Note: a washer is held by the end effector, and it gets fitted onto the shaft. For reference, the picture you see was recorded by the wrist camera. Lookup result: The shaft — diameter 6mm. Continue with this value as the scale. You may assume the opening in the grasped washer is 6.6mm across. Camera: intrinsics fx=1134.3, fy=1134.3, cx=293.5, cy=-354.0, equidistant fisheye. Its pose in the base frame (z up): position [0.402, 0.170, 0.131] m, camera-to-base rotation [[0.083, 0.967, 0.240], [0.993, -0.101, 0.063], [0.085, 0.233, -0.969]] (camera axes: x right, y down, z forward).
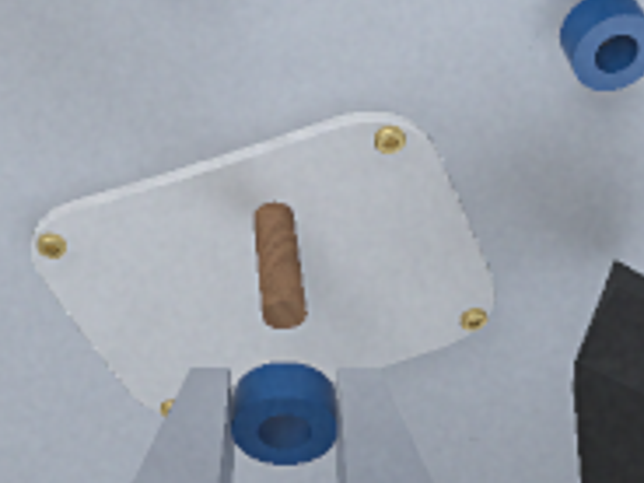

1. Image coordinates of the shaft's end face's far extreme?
(286, 329)
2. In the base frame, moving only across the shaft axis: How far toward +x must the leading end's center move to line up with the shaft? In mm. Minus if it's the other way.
-2.0
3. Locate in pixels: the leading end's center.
(285, 395)
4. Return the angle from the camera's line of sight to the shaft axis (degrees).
47
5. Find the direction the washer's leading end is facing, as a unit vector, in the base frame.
[0.13, 0.07, -0.99]
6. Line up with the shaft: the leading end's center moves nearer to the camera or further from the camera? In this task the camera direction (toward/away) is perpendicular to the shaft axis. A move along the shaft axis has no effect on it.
Nearer
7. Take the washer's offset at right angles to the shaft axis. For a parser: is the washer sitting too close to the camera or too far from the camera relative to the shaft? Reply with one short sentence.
It is too far from the camera.
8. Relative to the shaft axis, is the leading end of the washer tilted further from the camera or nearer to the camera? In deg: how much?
8 deg further
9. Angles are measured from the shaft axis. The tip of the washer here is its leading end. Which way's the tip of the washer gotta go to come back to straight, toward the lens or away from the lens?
Toward
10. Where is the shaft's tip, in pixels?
(284, 315)
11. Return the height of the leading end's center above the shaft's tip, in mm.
12.7
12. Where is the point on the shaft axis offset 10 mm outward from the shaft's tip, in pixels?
(290, 369)
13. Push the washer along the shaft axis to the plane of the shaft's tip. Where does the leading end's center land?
(277, 325)
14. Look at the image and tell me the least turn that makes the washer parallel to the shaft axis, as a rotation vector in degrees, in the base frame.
[-4, 8, 0]
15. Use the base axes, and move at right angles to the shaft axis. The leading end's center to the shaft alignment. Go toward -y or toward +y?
+y
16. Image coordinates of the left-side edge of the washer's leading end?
(233, 397)
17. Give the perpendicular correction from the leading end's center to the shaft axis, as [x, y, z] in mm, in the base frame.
[-2.0, 1.1, 0.0]
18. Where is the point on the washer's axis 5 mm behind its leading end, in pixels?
(284, 422)
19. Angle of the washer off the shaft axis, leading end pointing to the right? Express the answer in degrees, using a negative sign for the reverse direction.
4
